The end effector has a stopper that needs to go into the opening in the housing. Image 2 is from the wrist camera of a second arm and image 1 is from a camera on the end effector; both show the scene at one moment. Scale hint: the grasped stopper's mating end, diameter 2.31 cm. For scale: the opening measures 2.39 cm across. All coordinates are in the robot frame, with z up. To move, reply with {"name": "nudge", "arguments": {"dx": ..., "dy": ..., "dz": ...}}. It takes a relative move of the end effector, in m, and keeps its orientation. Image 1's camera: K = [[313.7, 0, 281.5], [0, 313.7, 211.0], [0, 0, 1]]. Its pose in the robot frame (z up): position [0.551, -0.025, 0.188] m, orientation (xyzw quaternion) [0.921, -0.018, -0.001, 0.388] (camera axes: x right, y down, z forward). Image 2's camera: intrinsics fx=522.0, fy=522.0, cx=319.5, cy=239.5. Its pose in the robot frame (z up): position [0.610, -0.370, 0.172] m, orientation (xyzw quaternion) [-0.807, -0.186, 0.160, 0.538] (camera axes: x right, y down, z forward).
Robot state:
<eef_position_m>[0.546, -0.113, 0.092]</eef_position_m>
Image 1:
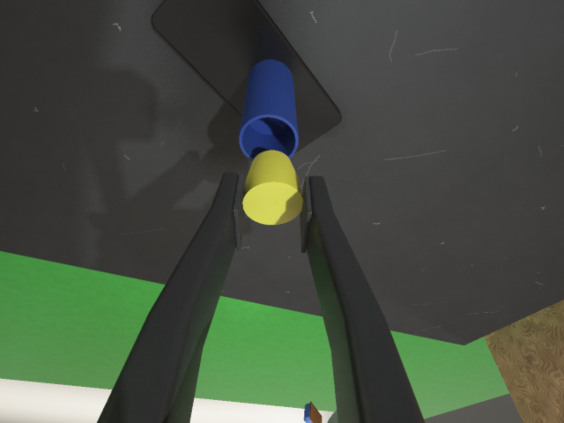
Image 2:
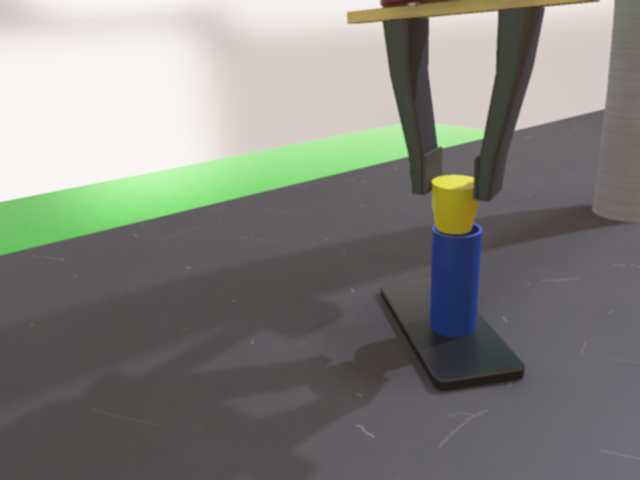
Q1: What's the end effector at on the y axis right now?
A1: -0.113 m
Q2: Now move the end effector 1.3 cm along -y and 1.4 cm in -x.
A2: {"name": "nudge", "arguments": {"dx": -0.014, "dy": -0.013, "dz": 0.000}}
